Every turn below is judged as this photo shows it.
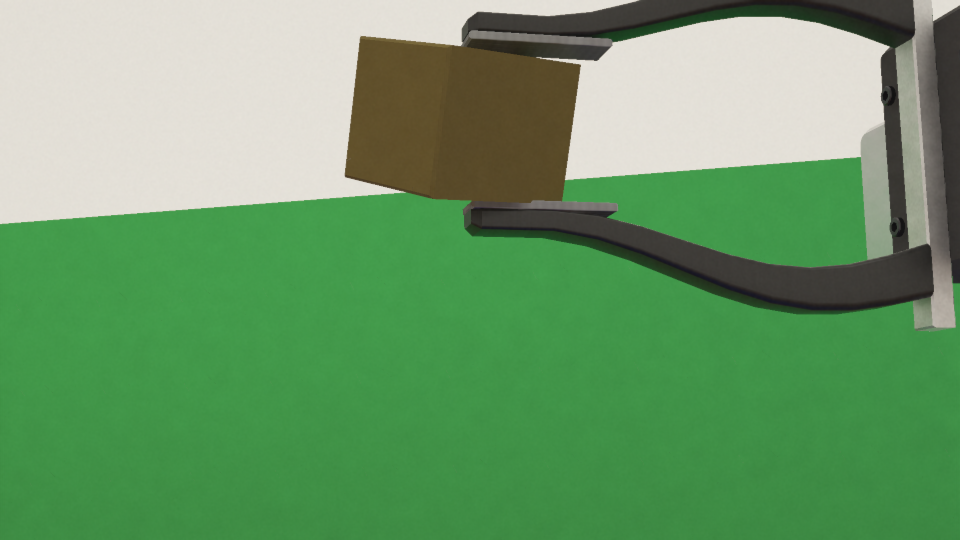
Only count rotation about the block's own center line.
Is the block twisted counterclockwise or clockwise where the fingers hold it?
Clockwise

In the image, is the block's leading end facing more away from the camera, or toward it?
Toward
